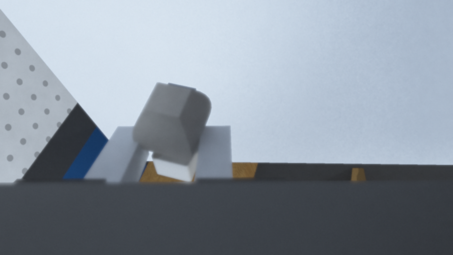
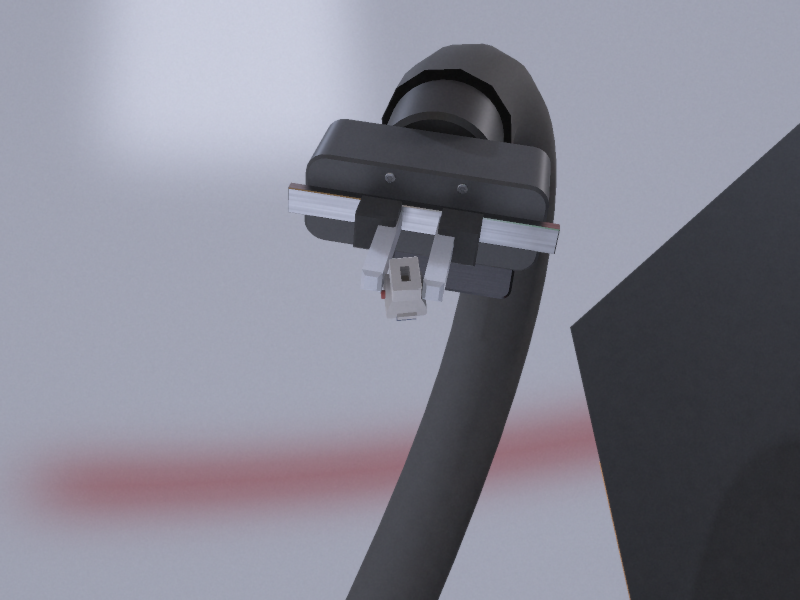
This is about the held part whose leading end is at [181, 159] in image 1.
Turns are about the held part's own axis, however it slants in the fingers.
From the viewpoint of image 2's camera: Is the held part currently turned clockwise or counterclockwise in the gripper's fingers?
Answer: counterclockwise

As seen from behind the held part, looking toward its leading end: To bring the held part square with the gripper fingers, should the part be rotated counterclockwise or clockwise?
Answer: counterclockwise

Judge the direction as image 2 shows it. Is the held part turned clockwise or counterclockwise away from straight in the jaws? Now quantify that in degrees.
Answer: 17 deg counterclockwise

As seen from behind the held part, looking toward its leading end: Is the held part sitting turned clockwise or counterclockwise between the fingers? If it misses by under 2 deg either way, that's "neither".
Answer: clockwise
